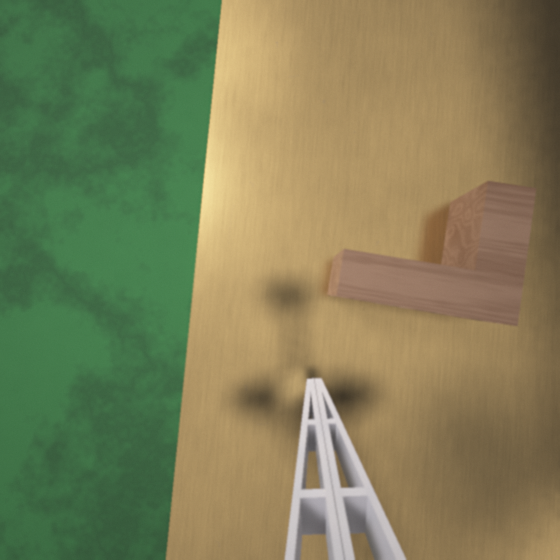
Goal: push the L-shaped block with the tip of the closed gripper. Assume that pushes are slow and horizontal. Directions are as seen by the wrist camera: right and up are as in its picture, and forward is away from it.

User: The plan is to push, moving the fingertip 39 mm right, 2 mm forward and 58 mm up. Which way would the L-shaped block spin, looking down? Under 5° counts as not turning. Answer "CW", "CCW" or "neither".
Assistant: CW

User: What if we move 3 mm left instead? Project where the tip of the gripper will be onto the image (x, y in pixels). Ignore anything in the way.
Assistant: (307, 388)
